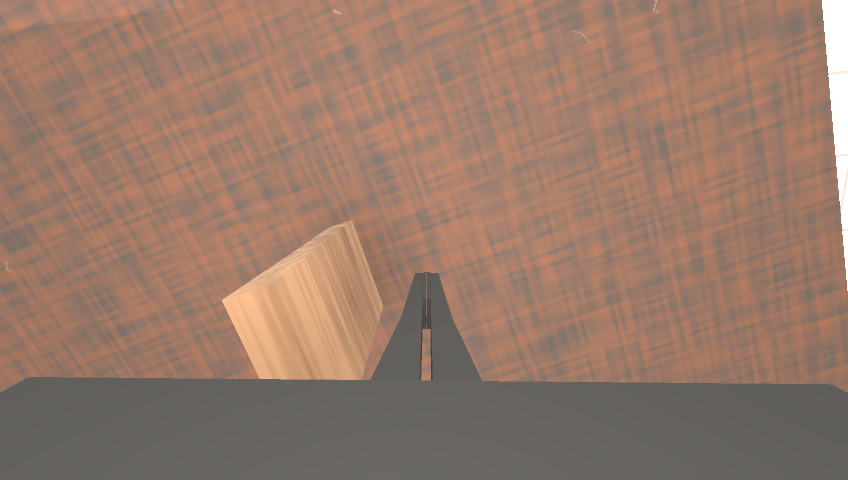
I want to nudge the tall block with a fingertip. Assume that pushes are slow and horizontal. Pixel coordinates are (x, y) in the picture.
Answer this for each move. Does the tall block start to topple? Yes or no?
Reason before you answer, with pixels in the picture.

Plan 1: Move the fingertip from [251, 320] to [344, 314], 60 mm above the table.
Center of mass: [333, 304]
The push is 60 mm up, and the edge of the base is 7 mm past the center of mass.
Tipping takes table friction over about 0.1, and most tables have more.
Answer: Yes
